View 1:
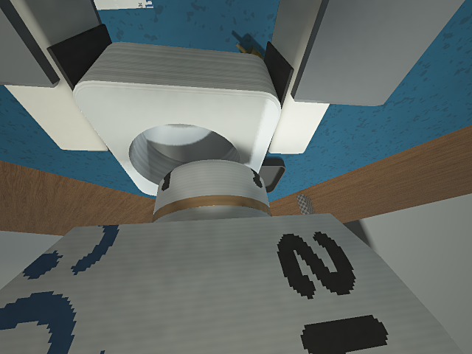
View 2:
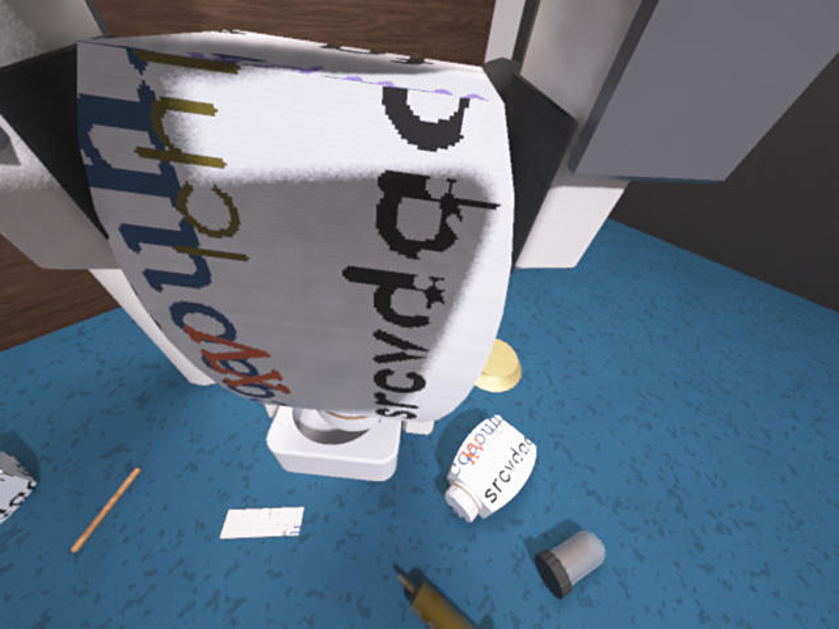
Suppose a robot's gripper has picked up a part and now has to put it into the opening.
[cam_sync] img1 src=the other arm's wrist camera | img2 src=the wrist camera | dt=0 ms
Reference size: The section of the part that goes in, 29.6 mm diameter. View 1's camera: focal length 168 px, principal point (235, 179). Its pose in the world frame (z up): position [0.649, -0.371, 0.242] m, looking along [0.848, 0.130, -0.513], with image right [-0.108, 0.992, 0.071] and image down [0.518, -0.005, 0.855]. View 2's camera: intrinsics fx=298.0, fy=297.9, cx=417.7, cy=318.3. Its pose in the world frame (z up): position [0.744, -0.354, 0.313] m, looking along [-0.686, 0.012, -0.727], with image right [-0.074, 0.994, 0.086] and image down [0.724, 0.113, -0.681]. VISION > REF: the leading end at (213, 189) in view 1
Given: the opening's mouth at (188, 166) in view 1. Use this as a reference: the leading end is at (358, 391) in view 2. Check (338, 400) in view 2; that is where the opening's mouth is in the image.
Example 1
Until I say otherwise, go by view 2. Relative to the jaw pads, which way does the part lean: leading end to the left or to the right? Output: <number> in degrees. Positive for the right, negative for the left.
-1
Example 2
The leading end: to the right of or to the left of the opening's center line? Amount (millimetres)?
Right, 7 mm
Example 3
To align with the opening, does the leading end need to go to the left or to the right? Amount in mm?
Left, 7 mm
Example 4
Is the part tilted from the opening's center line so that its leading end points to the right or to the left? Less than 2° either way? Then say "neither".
neither
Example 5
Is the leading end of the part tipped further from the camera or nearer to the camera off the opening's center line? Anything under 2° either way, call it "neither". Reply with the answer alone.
neither
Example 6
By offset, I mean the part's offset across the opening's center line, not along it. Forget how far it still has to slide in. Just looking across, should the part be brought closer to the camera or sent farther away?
farther away
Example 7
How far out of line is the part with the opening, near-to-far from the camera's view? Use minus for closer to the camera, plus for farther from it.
-3 mm
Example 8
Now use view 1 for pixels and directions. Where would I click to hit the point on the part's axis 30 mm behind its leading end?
(217, 322)
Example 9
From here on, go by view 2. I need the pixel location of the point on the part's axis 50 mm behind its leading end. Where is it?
(350, 276)
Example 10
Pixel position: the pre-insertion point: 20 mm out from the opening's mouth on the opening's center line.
(332, 368)
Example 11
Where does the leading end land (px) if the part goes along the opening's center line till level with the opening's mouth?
(359, 403)
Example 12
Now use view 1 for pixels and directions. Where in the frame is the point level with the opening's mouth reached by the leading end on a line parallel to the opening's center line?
(213, 167)
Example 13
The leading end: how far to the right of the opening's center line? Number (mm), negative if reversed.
8
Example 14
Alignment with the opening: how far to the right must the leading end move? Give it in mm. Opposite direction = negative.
-8
